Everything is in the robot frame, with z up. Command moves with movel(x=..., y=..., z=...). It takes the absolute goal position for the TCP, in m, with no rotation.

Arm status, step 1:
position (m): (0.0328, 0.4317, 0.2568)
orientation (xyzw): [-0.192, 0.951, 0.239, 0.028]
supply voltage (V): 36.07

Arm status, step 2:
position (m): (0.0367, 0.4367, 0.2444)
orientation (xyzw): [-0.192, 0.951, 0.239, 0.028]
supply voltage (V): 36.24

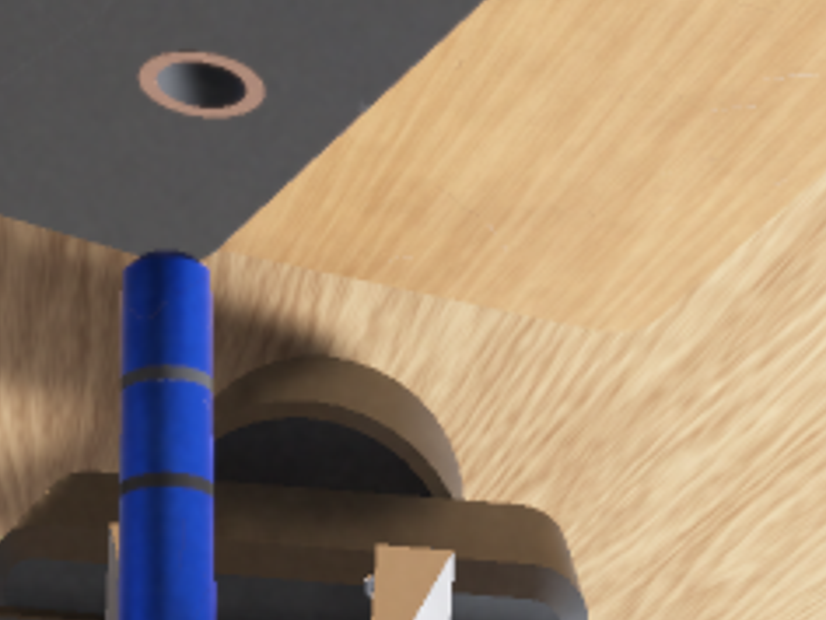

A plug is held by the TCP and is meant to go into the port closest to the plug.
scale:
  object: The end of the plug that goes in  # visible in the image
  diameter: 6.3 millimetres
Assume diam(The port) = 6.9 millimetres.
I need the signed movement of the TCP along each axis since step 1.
(0.0039, 0.0050, -0.0124)
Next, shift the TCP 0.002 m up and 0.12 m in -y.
movel(x=0.0367, y=0.3167, z=0.2464)
